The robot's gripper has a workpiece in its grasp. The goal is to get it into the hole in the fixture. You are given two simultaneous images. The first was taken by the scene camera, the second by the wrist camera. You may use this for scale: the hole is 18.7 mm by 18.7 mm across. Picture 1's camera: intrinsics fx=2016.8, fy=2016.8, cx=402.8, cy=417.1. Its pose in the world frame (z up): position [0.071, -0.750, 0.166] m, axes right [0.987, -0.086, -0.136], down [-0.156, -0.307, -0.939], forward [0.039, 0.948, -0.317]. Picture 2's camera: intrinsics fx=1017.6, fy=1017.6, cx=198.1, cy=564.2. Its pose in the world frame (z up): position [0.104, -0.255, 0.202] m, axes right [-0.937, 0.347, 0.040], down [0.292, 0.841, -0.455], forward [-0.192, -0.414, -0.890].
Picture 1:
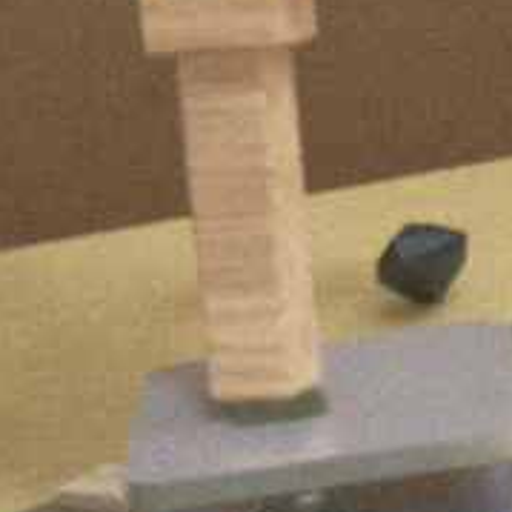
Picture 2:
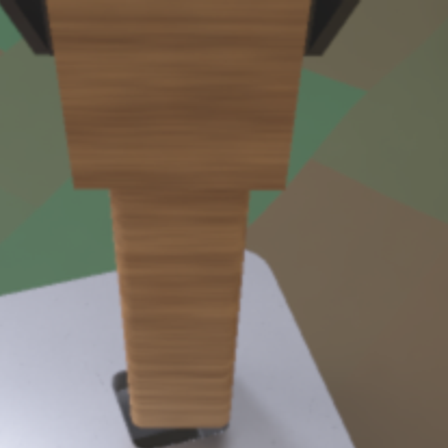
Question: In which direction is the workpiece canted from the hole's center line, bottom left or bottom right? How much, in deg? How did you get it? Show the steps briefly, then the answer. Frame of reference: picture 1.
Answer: Bottom at [266, 390]
50 mm back along its center line: [242, 138]
If it were straight, that would be at [225, 143]
The difference has a component of 17.3 px right
At about 5.2 px/mm, that's 17.3 / 5.2 = 3.3 mm
Its top leans asin(3.3 / 50) = 4° that way, so its bottom points left
Final answer: left, 4°
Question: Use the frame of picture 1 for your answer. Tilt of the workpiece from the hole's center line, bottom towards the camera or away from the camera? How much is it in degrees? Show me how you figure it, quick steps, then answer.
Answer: If it were straight, the workpiece would be seen about 73° from end-on
It's seen about 78° from end-on
Its top leans 78 - 73 = 5° away from the camera, so its bottom points towards the camera
Final answer: towards, 5°
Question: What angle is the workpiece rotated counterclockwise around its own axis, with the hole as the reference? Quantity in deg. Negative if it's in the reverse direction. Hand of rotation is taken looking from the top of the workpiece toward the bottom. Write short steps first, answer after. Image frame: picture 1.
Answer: Across its bottom, its midline runs from [228, 390] to [305, 389]
Matched to the hole, that would run from [225, 393] to [307, 386]
So it's rolled about 17° clockwise
Final answer: -17
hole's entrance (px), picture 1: [279, 407]
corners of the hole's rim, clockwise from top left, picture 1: [234, 399], [325, 386], [326, 415], [232, 429]
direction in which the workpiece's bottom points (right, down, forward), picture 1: [0.08, 0.97, 0.22]
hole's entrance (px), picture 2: [170, 401]
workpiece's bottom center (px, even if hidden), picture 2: [180, 386]
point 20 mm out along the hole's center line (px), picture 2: [171, 333]
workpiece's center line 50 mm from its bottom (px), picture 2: [179, 206]
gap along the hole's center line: 4.0 mm
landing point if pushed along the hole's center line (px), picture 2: [180, 399]
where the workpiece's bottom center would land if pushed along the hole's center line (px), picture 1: [269, 408]
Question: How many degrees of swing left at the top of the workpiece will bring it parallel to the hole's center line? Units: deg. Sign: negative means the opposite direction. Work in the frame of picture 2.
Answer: -1
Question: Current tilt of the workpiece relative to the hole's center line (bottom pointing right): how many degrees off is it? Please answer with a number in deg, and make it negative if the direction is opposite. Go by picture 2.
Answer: 1
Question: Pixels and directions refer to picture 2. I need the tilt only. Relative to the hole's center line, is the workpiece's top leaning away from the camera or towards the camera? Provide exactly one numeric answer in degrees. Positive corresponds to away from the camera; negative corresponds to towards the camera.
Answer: -6
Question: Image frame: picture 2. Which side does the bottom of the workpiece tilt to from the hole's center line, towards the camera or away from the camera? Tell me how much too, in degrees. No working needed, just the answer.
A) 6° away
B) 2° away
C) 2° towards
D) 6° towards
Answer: A
